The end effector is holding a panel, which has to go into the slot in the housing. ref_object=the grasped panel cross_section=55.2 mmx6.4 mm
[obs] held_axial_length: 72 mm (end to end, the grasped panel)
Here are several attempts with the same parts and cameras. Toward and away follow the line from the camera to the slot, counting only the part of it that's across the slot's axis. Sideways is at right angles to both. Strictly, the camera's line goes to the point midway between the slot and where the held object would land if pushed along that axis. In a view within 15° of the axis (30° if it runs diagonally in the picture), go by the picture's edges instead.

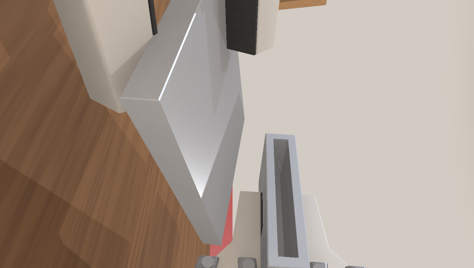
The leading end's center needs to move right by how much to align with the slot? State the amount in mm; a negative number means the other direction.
23

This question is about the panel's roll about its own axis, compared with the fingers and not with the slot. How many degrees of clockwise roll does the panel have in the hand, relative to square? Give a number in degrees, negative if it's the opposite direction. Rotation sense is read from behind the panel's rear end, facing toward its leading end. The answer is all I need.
-29

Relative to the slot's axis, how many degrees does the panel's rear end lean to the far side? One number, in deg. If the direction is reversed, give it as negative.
-9

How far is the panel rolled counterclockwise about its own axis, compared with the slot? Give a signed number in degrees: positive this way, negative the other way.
-6

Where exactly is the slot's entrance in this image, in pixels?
[283, 188]

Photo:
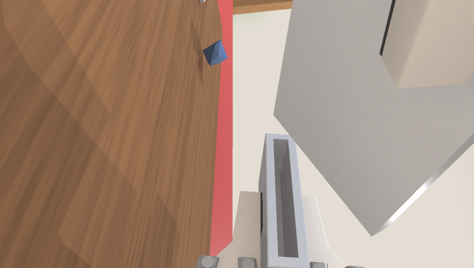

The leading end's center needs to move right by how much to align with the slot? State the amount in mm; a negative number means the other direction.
-11

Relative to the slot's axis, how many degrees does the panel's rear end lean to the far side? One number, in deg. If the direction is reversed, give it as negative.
-5

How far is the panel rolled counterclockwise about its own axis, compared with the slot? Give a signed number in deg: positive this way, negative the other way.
31

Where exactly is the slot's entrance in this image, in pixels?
[283, 188]
